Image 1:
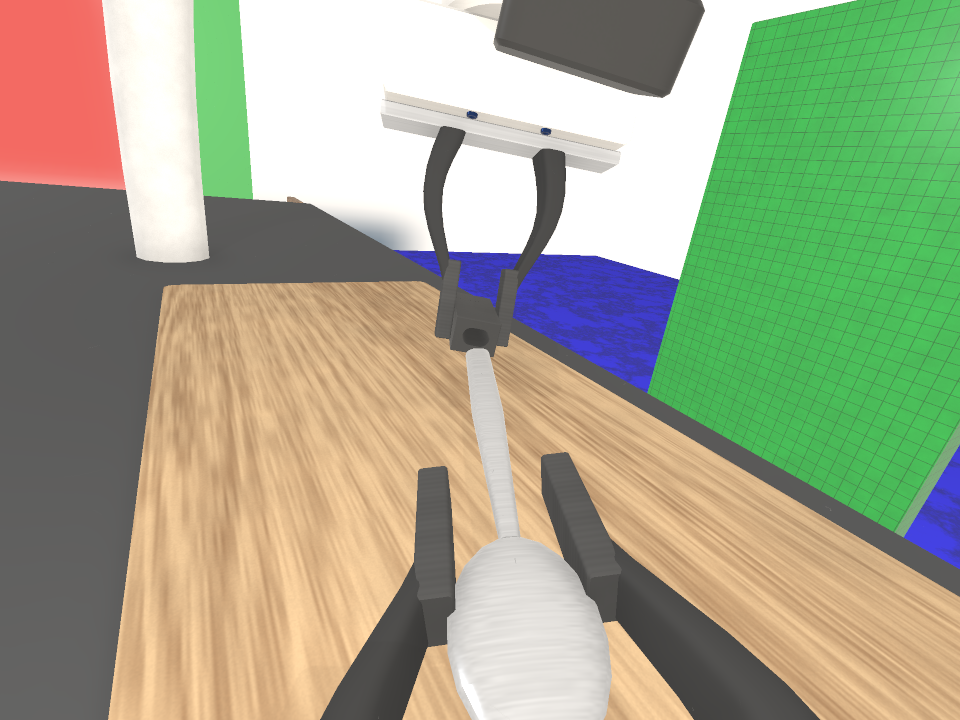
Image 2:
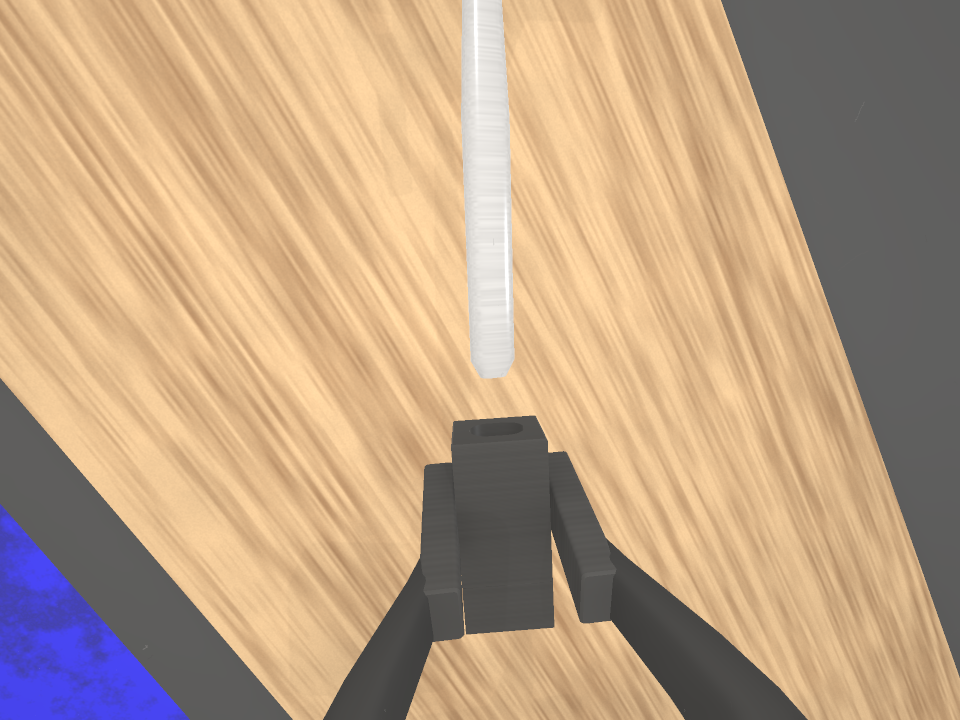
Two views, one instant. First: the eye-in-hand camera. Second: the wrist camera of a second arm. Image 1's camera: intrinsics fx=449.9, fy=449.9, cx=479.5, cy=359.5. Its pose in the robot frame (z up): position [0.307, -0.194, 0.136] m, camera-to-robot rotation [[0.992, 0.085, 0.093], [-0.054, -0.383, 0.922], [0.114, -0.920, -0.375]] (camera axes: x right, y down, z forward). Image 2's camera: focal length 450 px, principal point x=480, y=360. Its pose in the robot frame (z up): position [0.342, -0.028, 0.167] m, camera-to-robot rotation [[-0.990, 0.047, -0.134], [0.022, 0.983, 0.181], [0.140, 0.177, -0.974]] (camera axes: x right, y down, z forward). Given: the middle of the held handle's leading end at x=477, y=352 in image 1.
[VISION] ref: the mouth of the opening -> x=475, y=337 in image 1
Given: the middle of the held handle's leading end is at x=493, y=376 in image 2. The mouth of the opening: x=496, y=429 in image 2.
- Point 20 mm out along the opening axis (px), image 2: x=491, y=347
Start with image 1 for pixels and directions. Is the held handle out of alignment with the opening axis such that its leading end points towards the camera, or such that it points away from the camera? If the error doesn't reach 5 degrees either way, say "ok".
ok
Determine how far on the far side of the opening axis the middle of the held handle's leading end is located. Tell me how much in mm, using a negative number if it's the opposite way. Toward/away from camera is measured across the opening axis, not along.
2.5
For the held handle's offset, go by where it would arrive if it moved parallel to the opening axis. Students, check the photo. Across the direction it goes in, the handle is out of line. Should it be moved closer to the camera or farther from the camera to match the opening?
Closer
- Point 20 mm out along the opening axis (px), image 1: x=480, y=352
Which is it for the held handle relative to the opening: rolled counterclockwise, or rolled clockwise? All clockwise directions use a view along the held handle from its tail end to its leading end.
Counterclockwise
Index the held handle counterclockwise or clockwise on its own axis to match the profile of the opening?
Clockwise
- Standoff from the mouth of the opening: 12.4 mm
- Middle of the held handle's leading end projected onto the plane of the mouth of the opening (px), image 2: x=496, y=425
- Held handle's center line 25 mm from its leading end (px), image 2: x=490, y=270
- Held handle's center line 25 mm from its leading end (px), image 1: x=480, y=374
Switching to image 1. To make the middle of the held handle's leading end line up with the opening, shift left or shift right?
Right
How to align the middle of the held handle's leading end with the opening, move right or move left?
Right
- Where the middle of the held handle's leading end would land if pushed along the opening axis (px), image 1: x=474, y=342
